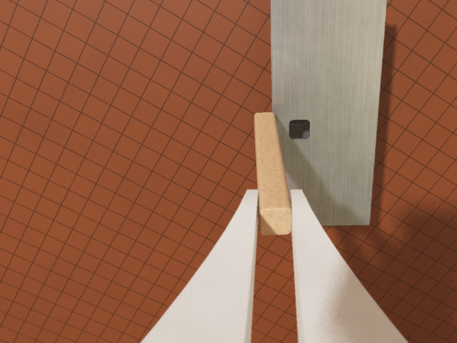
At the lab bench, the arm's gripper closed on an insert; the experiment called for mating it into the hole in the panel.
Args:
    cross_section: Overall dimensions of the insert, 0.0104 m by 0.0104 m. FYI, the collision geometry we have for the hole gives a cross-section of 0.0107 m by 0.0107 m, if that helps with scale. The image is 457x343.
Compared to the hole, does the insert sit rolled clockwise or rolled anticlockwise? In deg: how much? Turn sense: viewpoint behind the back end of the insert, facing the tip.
Clockwise, 1°

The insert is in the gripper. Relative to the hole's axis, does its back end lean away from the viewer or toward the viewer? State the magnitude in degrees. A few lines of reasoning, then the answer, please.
If it were straight, the insert would be seen about 20° from end-on
It's seen about 23° from end-on
Its back end leans 23 - 20 = 3° away from the viewer, so its tip points toward the viewer
Final answer: Away, 3°

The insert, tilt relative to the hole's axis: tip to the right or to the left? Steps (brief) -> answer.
Tip at (264, 121)
50 mm back along its center line: (270, 170)
If it were straight, that would be at (263, 164)
The difference has a component of 6.3 px to the right
At about 2.55 px/mm, that's 6.3 / 2.55 = 2.5 mm
Its back end leans asin(2.5 / 50) = 3° that way, so its tip points to the left
Final answer: Left

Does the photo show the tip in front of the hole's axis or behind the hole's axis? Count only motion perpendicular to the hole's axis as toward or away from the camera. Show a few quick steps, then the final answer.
Tip at (264, 121), hole at (299, 129)
Gap along the axis ≈ 2.3 mm
Pushed straight in, it lands at (264, 120)
Its miss has a component of 12.2 px toward the viewer
Scale that way ≈ 1.84 px/mm
Offset = 12.2 / 1.84 = 6.6 mm
Final answer: In front

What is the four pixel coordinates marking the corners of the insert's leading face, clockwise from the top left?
(254, 113), (274, 112), (274, 130), (255, 130)

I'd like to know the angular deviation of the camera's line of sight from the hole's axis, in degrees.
21°

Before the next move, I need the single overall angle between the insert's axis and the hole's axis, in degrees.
4°
